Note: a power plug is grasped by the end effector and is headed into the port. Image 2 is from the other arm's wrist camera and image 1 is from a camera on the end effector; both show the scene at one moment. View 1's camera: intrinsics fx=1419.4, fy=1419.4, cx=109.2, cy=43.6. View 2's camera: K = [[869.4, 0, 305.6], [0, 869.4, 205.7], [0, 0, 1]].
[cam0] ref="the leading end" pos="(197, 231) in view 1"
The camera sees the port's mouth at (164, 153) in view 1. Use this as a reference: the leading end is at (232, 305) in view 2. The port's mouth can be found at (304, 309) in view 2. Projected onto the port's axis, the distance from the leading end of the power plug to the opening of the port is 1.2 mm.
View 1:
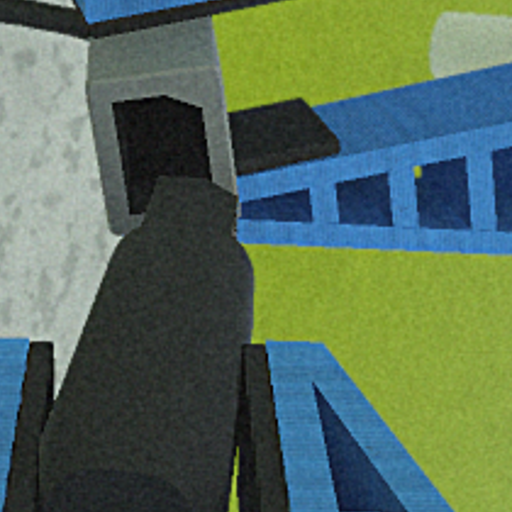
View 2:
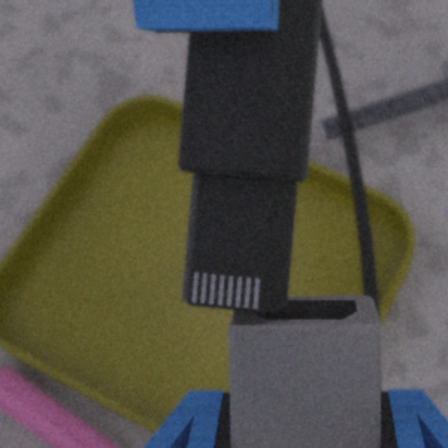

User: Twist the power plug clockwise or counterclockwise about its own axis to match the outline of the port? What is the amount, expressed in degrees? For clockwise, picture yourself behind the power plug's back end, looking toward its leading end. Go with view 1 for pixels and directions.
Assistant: counterclockwise, 9°

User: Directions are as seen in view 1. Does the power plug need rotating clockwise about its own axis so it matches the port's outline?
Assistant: no

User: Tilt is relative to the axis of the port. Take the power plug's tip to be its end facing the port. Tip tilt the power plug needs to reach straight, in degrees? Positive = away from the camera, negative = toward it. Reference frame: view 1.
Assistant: -5°

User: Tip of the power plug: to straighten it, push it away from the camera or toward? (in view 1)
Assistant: Toward

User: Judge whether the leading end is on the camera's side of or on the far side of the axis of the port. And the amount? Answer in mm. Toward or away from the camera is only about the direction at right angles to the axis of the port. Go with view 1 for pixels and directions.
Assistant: far side, 8.7 mm

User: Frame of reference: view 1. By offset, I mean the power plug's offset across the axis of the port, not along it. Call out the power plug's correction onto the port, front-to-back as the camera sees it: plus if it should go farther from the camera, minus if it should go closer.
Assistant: -8.7 mm
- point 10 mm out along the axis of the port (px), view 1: (166, 195)
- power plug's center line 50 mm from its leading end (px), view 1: (130, 500)
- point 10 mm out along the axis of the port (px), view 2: (304, 230)
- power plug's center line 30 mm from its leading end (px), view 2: (253, 60)
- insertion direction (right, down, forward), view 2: [0.01, 0.99, 0.15]
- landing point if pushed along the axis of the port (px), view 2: (232, 315)
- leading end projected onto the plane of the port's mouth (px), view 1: (197, 226)
